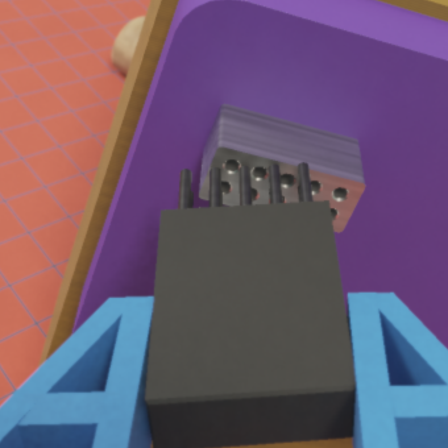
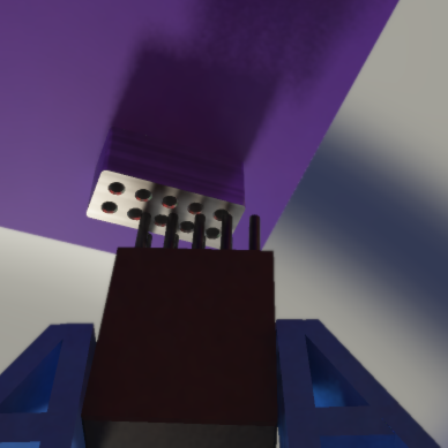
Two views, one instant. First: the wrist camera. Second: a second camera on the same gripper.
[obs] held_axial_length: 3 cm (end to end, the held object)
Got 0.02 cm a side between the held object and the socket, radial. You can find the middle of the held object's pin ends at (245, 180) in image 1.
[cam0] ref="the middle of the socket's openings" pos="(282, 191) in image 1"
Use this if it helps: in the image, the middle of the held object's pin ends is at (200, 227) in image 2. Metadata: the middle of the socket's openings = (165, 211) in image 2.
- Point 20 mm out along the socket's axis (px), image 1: (285, 326)
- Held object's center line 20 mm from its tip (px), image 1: (249, 324)
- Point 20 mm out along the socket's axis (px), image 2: (154, 347)
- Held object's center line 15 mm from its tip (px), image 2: (191, 320)
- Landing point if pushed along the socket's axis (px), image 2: (200, 224)
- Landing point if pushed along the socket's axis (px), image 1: (245, 177)

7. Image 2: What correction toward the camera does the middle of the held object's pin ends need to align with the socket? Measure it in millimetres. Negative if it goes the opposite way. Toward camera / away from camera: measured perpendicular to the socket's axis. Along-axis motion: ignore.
2.0

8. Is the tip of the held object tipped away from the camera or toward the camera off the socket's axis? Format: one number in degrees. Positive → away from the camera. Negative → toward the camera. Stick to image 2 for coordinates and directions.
3

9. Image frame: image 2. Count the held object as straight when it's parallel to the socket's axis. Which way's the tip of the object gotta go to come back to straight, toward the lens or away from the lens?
Toward

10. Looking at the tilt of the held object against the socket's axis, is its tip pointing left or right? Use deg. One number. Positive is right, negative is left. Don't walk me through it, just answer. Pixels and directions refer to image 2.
3

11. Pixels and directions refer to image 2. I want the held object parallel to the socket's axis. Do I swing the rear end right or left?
Right

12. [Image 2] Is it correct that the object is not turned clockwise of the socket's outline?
Yes

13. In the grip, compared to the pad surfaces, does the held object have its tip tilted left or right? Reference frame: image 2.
Right

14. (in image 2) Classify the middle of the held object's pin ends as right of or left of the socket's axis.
Right

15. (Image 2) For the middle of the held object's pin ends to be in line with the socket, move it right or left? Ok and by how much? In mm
4.6 mm left

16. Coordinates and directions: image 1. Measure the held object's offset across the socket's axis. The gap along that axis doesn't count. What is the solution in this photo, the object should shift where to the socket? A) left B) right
B

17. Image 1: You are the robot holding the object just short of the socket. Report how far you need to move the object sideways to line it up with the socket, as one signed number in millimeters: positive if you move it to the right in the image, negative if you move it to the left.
+4.5 mm

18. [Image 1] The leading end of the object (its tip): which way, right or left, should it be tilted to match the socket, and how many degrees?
Right, 3°
